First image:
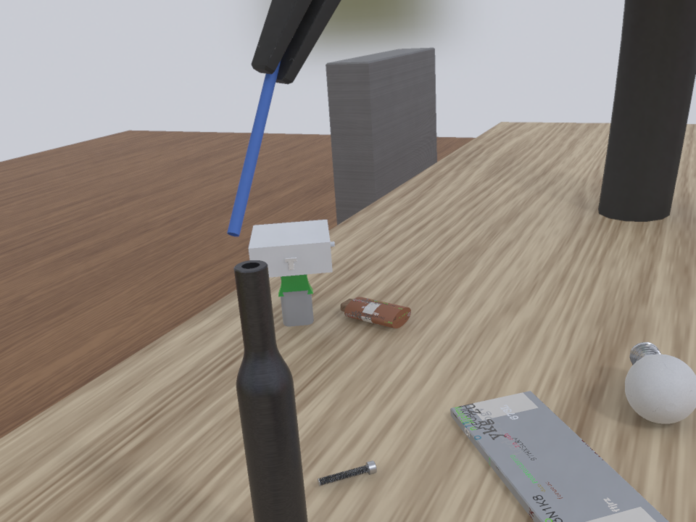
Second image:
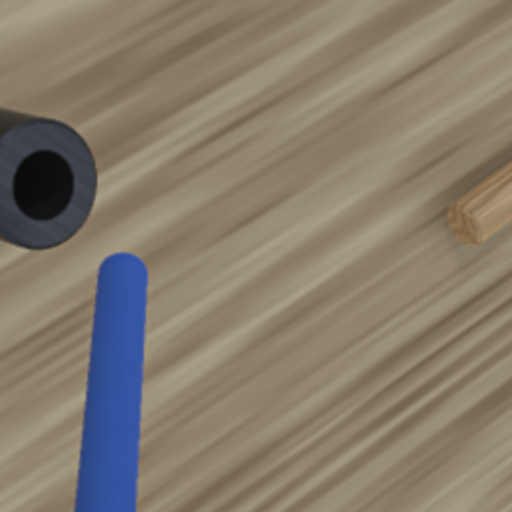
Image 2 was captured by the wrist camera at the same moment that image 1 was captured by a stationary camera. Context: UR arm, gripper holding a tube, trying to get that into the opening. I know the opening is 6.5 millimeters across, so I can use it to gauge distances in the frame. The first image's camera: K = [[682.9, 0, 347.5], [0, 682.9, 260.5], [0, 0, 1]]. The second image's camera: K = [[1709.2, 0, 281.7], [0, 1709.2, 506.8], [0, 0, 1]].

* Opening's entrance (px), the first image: (250, 265)
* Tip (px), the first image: (233, 234)
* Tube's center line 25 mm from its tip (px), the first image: (248, 169)
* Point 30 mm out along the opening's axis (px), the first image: (240, 182)
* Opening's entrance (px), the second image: (43, 185)
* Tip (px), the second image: (123, 274)
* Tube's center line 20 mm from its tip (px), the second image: (113, 397)
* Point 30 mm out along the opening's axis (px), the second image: (240, 239)
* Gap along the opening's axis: 0.0106 m
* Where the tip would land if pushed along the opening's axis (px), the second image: (60, 254)
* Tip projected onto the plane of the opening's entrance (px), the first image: (236, 262)
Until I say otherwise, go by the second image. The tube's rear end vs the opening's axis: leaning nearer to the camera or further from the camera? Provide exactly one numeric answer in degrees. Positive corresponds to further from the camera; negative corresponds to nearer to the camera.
-28
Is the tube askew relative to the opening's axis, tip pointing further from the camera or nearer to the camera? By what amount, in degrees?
28° further
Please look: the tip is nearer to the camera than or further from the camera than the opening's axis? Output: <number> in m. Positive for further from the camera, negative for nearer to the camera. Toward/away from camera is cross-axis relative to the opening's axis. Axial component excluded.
0.0037
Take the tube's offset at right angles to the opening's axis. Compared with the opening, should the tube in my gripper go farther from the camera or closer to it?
It should go closer to the camera.
